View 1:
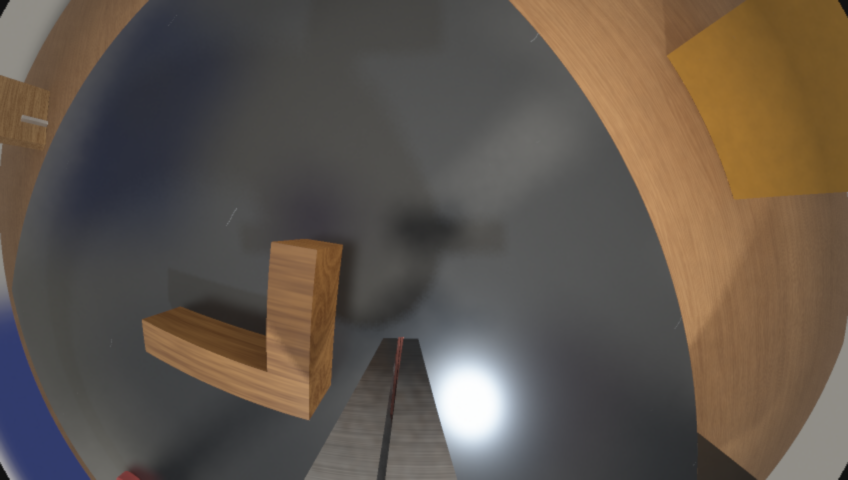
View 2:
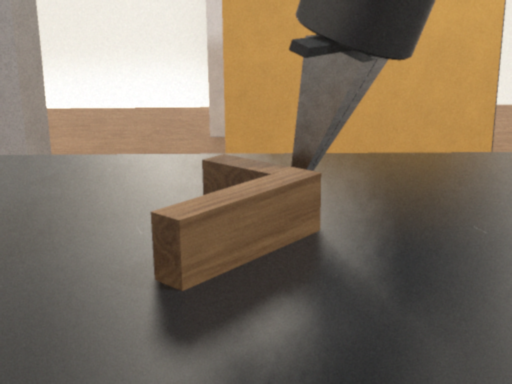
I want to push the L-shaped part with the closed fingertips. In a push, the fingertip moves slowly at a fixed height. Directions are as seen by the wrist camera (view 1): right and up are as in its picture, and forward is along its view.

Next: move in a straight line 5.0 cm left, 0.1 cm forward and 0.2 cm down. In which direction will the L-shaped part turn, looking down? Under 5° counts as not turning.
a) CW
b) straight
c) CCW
b

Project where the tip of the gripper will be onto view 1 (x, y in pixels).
(283, 341)

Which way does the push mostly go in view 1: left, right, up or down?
left

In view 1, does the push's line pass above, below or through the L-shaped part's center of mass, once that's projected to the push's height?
Through it

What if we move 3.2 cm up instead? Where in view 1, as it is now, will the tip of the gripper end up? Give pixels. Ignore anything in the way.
(400, 261)

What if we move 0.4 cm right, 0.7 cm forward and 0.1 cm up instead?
(412, 336)

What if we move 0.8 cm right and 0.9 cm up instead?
(422, 321)

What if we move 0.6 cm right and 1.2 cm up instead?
(415, 314)

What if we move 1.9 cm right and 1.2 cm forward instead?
(448, 335)

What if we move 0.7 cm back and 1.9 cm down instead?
(401, 396)
